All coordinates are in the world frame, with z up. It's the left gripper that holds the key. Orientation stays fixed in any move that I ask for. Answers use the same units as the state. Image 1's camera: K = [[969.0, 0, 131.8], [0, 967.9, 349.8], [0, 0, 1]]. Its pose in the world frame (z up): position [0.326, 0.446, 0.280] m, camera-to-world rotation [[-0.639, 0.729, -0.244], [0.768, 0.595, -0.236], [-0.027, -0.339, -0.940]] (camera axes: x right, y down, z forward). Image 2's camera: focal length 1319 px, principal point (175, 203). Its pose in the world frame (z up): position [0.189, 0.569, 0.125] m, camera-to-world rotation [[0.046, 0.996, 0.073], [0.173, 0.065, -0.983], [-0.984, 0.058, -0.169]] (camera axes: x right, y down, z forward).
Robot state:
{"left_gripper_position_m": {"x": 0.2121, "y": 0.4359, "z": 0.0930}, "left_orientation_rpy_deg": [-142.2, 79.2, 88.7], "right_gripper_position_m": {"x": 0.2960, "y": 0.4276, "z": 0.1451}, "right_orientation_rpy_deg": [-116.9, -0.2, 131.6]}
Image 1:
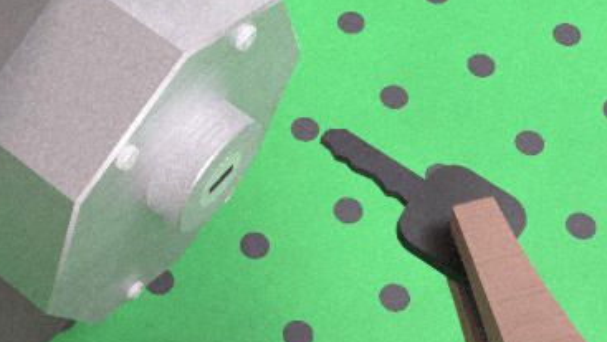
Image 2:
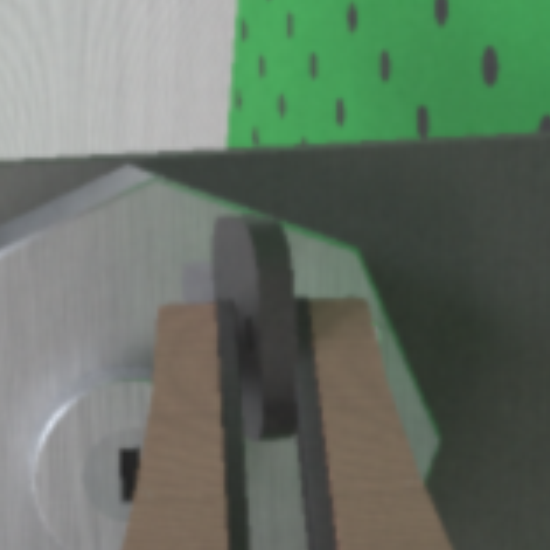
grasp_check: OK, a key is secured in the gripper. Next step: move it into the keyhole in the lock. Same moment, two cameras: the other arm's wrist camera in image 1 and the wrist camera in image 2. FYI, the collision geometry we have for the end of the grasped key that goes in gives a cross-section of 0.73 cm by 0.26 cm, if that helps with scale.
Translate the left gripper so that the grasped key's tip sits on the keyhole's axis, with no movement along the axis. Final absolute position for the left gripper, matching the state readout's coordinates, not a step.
{"x": 0.2390, "y": 0.4353, "z": 0.1012}
